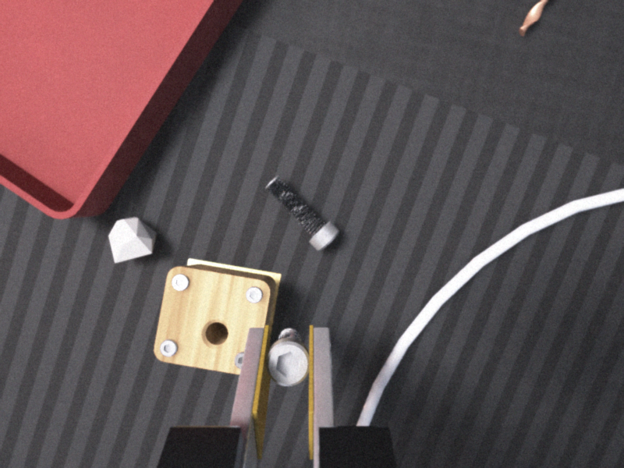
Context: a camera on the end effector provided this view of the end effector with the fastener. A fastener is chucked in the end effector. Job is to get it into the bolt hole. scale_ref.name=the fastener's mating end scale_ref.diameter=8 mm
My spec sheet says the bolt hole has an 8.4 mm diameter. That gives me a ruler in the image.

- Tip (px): [289, 338]
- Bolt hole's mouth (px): [216, 334]
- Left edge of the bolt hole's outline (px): [204, 334]
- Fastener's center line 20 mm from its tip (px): [288, 352]
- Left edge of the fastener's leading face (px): [278, 339]
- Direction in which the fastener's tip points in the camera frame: [-0.04, 0.05, 1.00]
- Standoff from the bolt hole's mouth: 2 mm
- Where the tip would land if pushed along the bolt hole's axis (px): [289, 337]
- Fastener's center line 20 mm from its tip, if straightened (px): [286, 353]
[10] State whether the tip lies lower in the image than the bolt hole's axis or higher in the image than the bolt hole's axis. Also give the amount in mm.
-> Lower, 1 mm
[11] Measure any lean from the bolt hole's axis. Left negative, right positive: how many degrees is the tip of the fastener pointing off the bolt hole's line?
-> -2°
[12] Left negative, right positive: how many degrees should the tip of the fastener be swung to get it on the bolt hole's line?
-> 2°
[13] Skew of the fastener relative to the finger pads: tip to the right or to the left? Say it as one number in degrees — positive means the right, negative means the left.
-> -2
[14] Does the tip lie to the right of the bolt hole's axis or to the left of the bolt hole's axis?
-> Right
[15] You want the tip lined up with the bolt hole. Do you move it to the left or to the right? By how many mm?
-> Left, 27 mm
